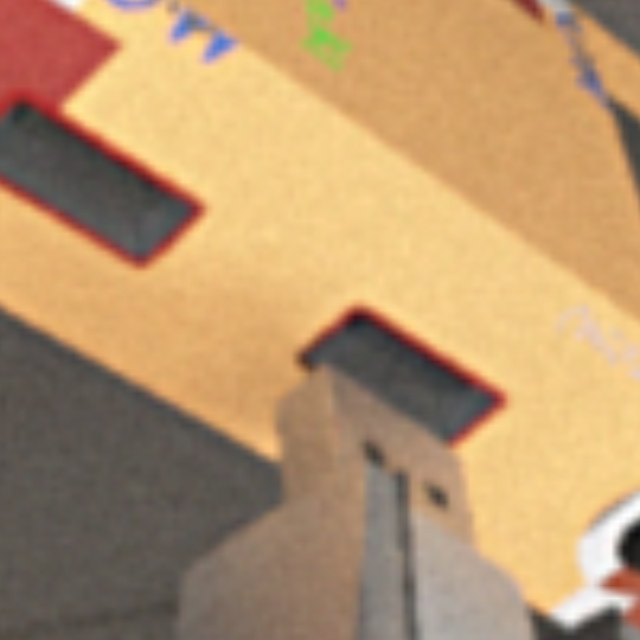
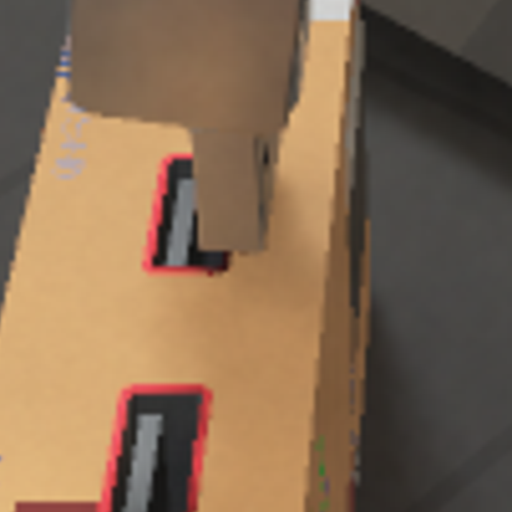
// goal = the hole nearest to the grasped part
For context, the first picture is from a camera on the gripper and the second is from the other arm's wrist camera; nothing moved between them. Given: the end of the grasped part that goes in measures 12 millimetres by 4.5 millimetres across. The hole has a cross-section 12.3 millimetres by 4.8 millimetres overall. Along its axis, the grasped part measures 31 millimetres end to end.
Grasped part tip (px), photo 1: (368,429)
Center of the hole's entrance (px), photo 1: (403,379)
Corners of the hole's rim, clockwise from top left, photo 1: (302,358), (358,309), (502,400), (446,445)
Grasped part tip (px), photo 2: (240,196)
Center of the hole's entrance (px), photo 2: (194,213)
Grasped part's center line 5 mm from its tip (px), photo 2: (237,139)
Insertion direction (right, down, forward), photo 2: [0.01, 0.83, 0.55]
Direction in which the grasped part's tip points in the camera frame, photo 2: [0.00, 0.80, 0.60]
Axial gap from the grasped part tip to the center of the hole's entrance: 1.5 mm
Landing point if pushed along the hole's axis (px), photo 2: (242,213)
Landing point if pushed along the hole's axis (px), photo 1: (365,411)
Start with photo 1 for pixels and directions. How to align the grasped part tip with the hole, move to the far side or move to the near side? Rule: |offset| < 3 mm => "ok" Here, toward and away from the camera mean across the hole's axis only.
ok
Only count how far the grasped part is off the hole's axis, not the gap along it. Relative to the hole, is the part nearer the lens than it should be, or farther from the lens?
Farther
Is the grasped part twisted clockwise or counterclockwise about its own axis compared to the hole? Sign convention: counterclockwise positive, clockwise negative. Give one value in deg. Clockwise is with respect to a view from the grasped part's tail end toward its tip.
-1
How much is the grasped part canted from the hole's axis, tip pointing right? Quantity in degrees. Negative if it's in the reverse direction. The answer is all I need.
2
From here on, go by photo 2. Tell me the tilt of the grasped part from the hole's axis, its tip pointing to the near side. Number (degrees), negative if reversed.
-3
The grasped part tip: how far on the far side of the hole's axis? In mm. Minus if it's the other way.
-0.5
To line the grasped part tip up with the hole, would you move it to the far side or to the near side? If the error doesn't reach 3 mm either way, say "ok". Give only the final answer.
ok
